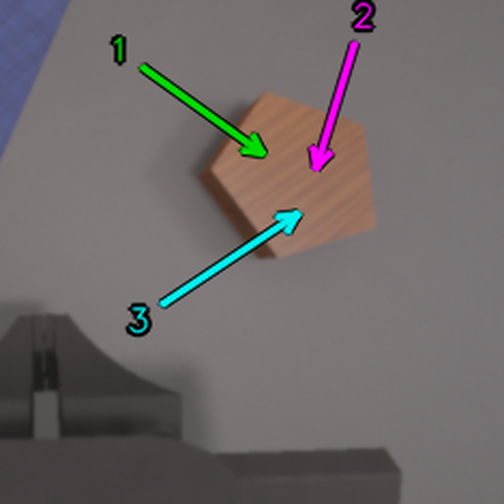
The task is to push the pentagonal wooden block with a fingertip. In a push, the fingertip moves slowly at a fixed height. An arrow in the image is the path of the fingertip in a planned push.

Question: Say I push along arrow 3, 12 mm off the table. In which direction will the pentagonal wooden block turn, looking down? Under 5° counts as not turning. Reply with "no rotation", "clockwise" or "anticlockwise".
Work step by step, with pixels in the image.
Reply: The push goes from [163, 304] to [297, 214].
In the image, it goes mostly right.
The center of mass is at [287, 176]. Projected to the push's height, it's at [293, 174].
The push's line passes below the center of mass.
Pushing right, below the center of mass, turns it counterclockwise.
Answer: anticlockwise
